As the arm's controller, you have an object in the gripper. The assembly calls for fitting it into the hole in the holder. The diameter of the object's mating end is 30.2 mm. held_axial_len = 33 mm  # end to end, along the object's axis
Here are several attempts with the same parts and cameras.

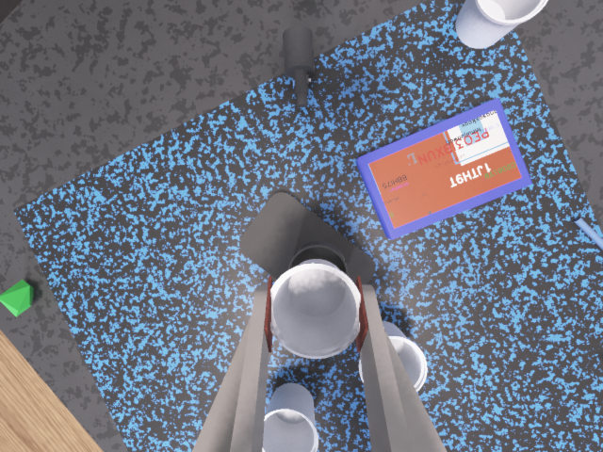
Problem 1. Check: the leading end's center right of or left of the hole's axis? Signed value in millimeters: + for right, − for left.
0
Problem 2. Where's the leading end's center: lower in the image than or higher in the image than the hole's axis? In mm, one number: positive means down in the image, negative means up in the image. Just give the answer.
1
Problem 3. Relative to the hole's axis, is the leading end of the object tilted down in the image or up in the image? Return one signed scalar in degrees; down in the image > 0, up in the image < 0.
0
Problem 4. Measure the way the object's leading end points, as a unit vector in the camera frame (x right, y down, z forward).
[0.08, -0.06, 1.00]
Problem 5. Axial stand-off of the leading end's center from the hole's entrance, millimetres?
Hard to tell from nearly end-on: about 13 to 32 mm. A side view would settle it.

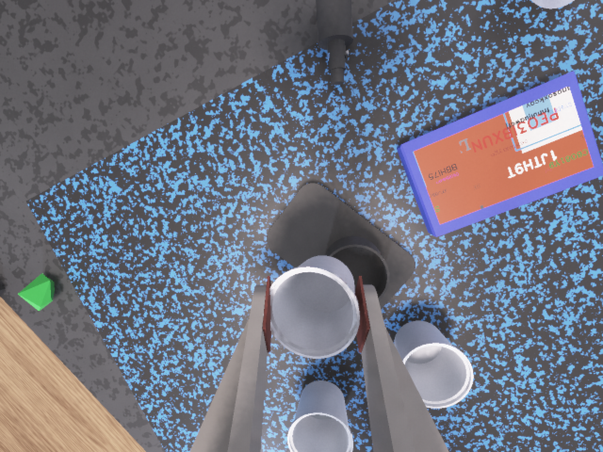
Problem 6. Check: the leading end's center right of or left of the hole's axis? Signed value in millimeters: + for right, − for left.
-16
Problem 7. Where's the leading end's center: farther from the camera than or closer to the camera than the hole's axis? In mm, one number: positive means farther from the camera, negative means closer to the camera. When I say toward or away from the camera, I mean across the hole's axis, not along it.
-1
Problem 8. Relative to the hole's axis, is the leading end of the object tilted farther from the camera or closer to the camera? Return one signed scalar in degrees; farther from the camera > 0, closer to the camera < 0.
1
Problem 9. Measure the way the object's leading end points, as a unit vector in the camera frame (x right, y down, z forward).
[0.23, -0.15, 0.96]
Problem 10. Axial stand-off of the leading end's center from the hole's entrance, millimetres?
14 mm

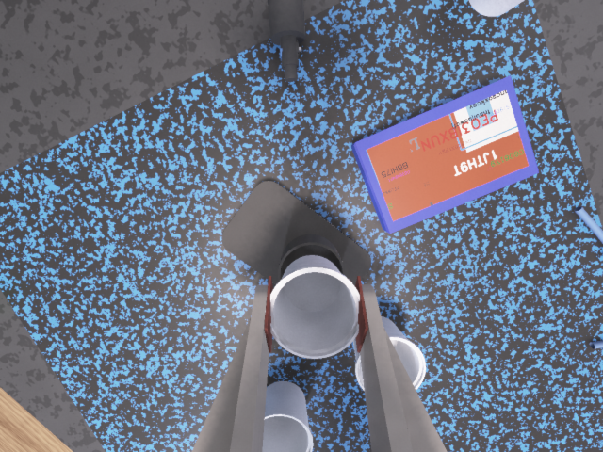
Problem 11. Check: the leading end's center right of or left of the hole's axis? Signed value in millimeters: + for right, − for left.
0
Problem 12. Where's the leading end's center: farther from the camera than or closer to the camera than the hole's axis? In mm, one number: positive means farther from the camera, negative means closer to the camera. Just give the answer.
1
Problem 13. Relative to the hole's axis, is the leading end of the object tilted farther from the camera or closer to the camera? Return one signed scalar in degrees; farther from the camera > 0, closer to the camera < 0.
0
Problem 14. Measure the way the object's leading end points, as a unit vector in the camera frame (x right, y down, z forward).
[0.00, -0.16, 0.99]
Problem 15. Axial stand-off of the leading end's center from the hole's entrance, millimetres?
11 mm
